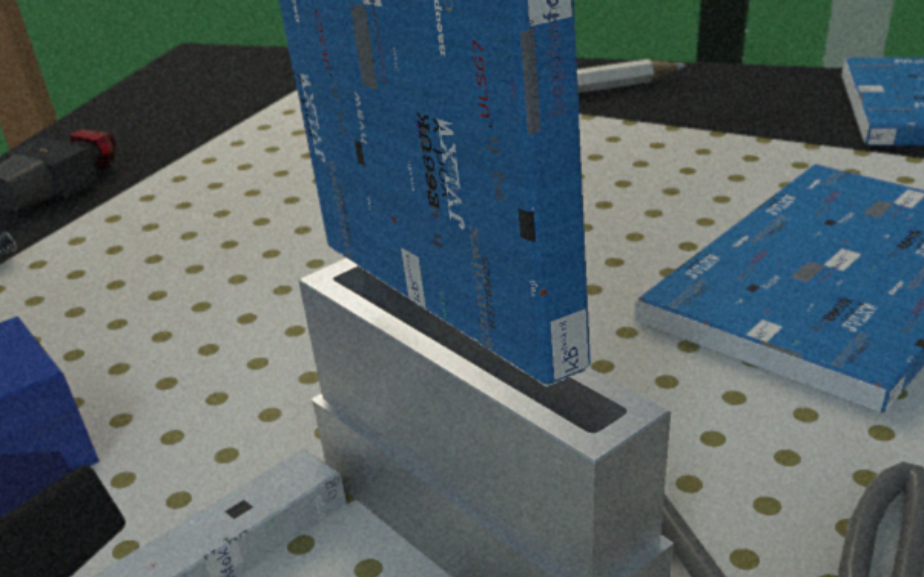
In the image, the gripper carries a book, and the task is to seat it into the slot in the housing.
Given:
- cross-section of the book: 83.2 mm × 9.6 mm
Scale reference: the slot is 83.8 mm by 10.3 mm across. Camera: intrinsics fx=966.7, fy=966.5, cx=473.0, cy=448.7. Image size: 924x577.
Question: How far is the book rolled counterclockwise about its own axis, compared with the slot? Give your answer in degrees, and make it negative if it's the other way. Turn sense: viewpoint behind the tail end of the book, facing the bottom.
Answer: -9.5

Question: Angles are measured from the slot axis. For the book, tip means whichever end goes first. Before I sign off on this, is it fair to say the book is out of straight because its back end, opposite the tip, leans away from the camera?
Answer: Yes

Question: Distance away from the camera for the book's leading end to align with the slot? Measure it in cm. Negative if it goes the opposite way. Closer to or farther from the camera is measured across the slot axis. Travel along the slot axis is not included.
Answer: 1.32

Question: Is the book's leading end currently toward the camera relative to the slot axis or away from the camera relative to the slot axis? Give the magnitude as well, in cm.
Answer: toward, 1.32 cm

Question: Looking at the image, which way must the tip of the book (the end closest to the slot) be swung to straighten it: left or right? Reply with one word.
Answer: left
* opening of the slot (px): (463, 337)
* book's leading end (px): (439, 300)
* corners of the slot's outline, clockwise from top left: (329, 278), (364, 262), (631, 410), (593, 435)
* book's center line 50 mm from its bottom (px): (400, 14)
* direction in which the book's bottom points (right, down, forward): [0.11, 0.83, 0.54]
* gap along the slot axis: 1.72 cm
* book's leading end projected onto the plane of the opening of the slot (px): (446, 375)
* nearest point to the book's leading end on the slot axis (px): (457, 264)
